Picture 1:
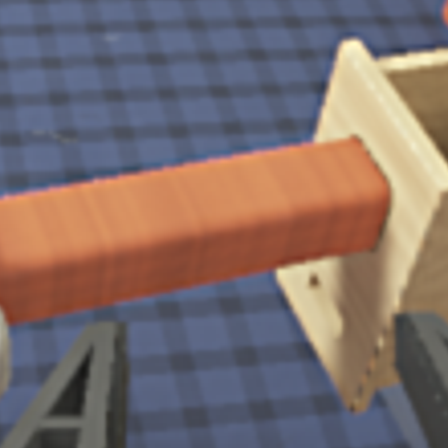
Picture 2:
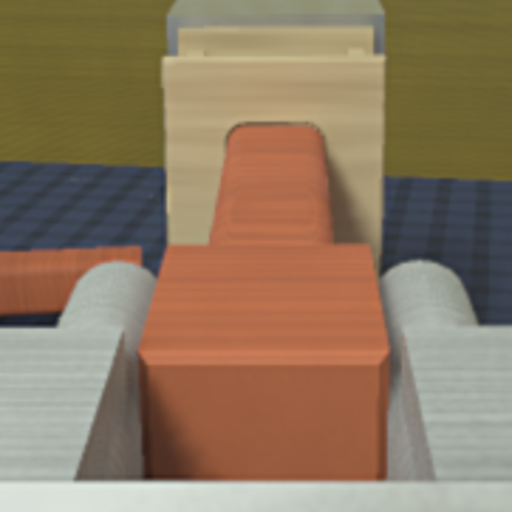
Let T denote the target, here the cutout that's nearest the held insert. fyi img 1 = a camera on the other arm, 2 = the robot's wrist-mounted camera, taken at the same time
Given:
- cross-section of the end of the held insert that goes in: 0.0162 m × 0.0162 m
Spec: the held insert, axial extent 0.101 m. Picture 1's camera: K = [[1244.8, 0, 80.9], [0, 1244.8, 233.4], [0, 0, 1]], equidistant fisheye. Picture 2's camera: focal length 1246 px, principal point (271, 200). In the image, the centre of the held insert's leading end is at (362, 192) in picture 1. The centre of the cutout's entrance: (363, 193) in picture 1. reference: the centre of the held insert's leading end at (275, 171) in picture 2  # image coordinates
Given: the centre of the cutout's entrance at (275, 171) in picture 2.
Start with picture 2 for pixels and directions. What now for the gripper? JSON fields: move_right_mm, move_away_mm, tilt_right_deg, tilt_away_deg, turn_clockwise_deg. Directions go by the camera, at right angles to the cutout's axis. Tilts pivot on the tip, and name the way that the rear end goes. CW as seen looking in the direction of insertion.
{"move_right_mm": 0.0, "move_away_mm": 0.1, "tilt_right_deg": 0, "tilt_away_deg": 0, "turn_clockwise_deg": 0}
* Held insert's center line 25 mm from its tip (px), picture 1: (234, 218)
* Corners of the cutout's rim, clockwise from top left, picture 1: (353, 128), (396, 193), (372, 257), (333, 193)
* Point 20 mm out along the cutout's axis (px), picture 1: (261, 213)
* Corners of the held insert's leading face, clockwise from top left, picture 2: (229, 127), (321, 127), (320, 214), (231, 214)
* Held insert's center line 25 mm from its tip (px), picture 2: (274, 216)
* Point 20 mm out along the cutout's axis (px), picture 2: (274, 206)
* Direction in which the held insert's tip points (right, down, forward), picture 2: [0.01, -0.29, 0.96]
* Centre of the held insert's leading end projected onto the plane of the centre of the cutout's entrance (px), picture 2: (275, 170)
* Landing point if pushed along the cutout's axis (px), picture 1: (363, 192)
